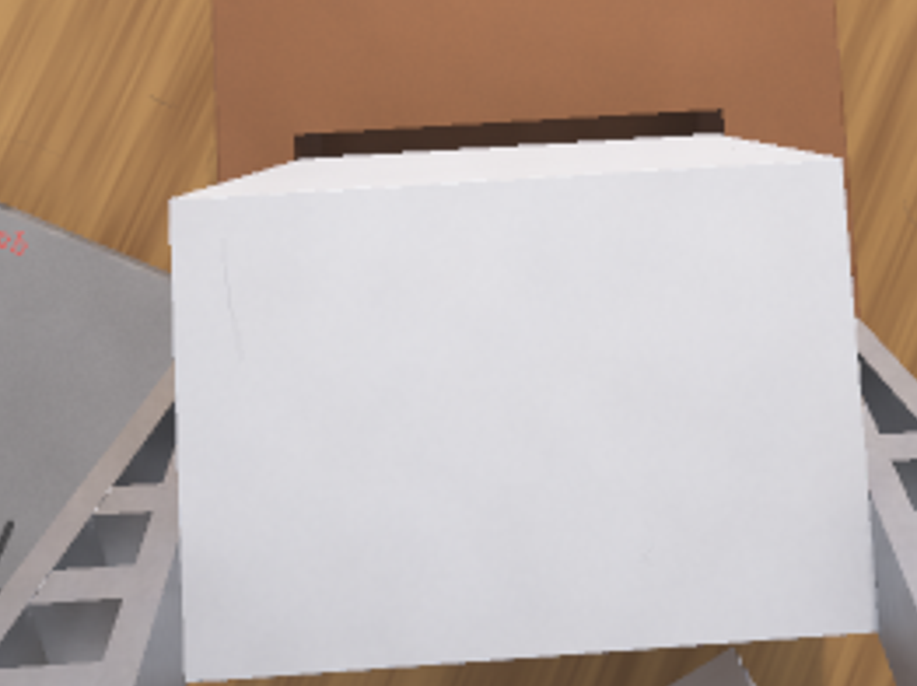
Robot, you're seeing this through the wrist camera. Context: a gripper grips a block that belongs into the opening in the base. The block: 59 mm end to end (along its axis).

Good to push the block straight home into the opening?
Yes. It's lined up and straight, so slide it straight in.

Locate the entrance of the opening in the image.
(518, 277)

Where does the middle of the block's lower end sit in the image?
(517, 289)

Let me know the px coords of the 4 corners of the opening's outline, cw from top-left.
(293, 134), (722, 109), (745, 421), (306, 451)

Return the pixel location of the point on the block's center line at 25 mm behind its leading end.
(518, 327)

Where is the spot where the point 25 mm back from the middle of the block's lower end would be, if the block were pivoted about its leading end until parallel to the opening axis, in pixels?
(518, 327)

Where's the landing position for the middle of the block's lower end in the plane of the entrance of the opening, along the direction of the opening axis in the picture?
(517, 276)
